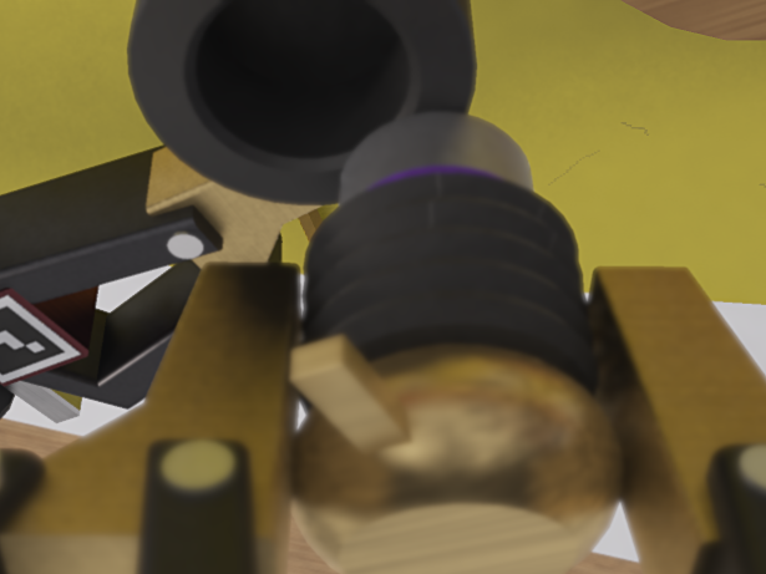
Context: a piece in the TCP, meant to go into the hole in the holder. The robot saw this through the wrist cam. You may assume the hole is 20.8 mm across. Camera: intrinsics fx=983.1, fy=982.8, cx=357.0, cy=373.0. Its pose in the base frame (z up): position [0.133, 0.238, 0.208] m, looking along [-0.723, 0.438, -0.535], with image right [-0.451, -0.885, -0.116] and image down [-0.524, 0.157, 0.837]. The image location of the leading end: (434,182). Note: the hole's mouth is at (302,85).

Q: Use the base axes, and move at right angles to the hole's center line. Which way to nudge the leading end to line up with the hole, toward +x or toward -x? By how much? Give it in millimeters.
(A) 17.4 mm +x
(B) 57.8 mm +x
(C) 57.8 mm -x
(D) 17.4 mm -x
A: A
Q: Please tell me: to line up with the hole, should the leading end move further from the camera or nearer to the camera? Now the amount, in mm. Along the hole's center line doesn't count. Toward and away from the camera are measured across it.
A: Nearer, 12.9 mm
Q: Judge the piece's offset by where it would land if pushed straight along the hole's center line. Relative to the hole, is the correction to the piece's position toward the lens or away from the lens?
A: Toward the lens
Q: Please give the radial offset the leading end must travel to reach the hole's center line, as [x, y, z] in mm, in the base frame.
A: [17.4, 6.2, 1.0]
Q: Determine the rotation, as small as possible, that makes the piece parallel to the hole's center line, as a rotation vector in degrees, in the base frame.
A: [0, 0, 0]
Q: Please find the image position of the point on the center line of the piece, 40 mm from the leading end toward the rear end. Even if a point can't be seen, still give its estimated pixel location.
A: (455,522)
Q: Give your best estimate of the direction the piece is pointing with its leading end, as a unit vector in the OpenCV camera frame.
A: [0.00, -0.82, 0.57]
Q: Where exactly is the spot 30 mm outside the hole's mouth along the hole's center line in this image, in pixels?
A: (290,333)
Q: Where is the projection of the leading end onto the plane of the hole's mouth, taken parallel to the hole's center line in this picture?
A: (434,181)
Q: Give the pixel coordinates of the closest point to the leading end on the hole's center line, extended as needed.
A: (302,86)
